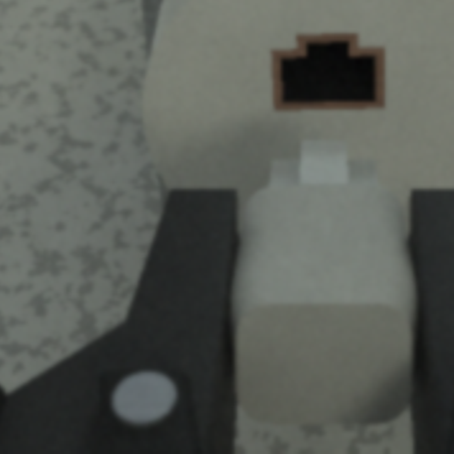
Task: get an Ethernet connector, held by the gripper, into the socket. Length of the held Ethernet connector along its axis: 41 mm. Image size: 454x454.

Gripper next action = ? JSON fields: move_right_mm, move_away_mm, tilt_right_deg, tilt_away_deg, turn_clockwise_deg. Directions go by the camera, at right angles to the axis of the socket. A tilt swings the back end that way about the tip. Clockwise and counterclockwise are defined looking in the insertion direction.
{"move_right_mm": 0.6, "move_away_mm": 0.4, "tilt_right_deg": 0, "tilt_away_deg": 20, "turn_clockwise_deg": -1}
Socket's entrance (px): (328, 79)
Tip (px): (323, 187)
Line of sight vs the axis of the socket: 35°
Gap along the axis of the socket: 22 mm
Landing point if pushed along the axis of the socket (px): (323, 76)
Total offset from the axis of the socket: 1 mm
